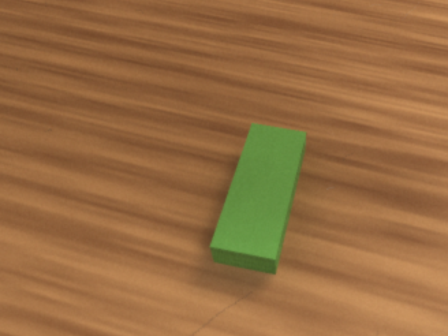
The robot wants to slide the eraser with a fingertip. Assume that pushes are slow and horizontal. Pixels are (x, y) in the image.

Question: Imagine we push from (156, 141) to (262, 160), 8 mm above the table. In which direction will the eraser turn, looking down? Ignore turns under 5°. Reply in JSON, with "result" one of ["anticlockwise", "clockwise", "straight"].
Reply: {"result": "clockwise"}
